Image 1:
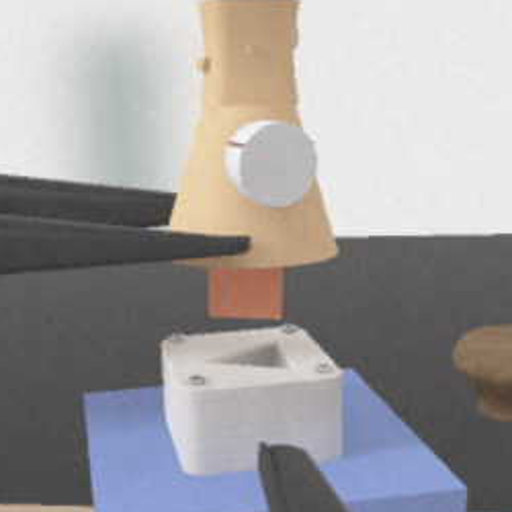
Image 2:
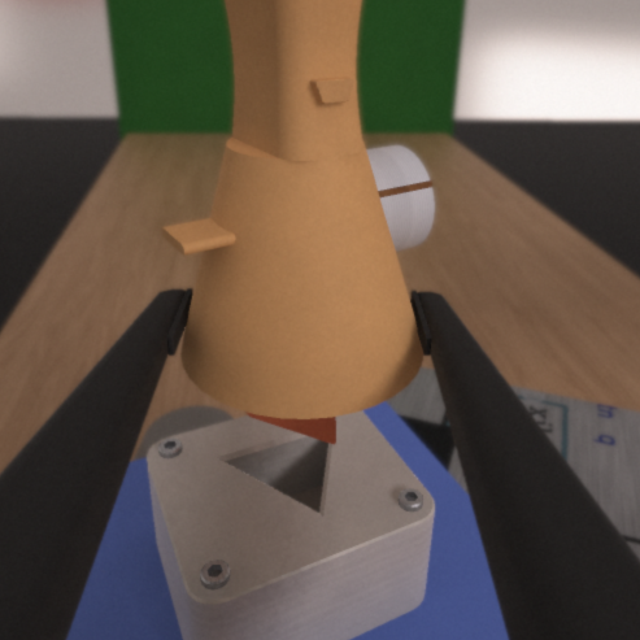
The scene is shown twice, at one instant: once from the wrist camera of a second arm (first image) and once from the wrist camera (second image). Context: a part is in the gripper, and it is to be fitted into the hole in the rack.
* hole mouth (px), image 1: (258, 356)
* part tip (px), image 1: (249, 312)
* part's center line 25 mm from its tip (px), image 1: (249, 230)
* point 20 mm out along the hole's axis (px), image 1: (257, 294)
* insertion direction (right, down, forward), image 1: [0.04, 0.94, 0.34]
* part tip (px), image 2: (305, 414)
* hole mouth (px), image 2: (291, 462)
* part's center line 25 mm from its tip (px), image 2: (301, 313)
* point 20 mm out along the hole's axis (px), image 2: (291, 390)
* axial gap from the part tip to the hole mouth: 15.0 mm
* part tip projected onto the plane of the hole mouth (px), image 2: (304, 467)
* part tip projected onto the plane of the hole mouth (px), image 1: (250, 359)
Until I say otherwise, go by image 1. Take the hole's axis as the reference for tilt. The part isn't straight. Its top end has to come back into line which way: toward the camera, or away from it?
toward
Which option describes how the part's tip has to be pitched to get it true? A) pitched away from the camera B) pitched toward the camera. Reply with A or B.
A
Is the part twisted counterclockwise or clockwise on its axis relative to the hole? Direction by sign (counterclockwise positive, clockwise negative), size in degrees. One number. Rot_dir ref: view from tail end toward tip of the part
+7
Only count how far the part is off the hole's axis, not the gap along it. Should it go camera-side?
No.
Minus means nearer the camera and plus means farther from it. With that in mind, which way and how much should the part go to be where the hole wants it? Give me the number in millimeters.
+2.6 mm
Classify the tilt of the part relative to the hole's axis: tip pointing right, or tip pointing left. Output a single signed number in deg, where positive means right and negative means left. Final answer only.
-1
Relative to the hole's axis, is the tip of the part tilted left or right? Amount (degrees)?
1° left
